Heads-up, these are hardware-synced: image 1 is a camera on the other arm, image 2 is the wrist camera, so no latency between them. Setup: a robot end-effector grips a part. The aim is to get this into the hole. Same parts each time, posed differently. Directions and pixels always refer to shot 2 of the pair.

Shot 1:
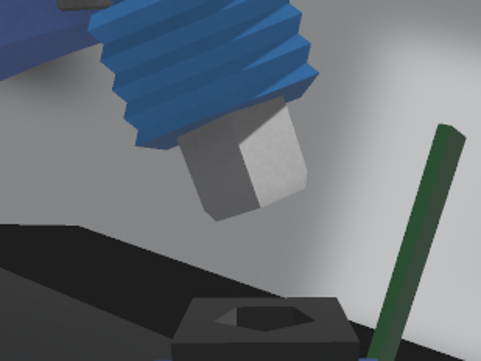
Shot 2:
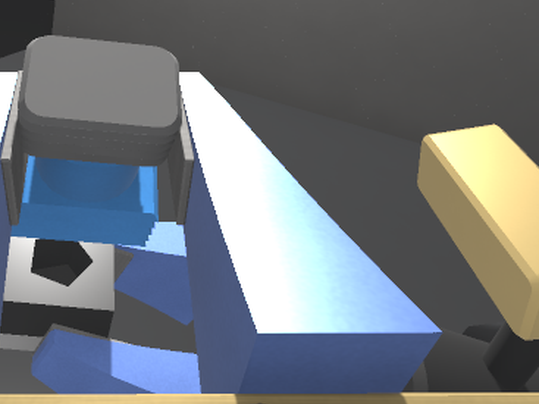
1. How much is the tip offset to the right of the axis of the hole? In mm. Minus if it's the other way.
2.7
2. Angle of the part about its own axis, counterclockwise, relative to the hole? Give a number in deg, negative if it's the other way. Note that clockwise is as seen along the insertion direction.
1.2
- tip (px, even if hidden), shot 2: (76, 211)
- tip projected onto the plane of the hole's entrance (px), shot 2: (68, 260)

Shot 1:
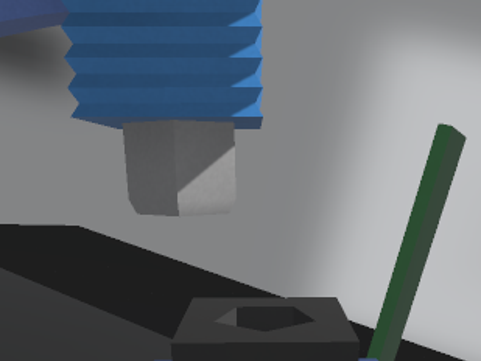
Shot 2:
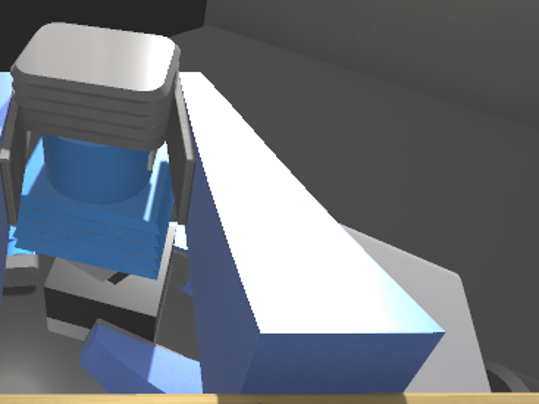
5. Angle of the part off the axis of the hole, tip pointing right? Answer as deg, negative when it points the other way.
0.6
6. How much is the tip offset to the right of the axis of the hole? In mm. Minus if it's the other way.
-3.6
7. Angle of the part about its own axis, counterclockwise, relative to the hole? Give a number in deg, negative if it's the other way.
1.0
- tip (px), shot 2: (100, 253)
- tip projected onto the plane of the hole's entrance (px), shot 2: (100, 297)
